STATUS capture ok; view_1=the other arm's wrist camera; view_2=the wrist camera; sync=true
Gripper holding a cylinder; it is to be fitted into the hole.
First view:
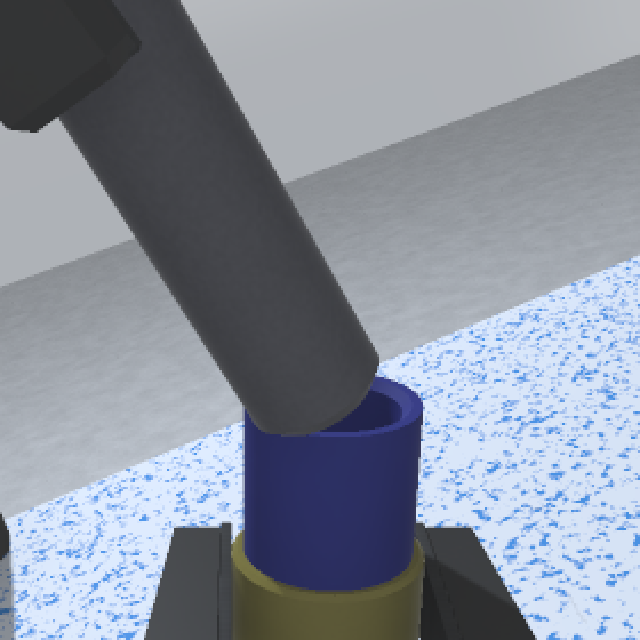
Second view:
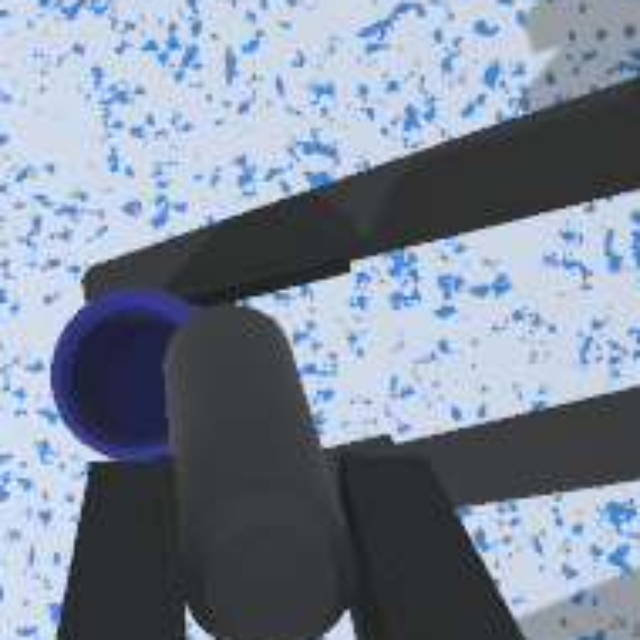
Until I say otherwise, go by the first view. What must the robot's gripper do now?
Tilt the cylinder's tail end 29 deg right and 10 deg to the far side, pivoting on its leading end. Move the cylinder 1.1 mm right and 12.7 mm to the far side. Then guide it straight in.
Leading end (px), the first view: (323, 401)
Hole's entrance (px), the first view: (332, 400)
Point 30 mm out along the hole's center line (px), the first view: (341, 155)
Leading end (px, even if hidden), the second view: (227, 360)
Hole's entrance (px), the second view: (134, 372)
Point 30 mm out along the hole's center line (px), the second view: (72, 337)
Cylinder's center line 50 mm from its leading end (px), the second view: (262, 539)
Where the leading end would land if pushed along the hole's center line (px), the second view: (234, 365)
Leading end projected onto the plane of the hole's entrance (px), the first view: (322, 442)

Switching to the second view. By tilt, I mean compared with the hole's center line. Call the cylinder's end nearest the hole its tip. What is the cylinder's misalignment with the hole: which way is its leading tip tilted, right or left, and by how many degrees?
Left, 12 degrees

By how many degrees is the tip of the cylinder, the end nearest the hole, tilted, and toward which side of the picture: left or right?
12° to the left
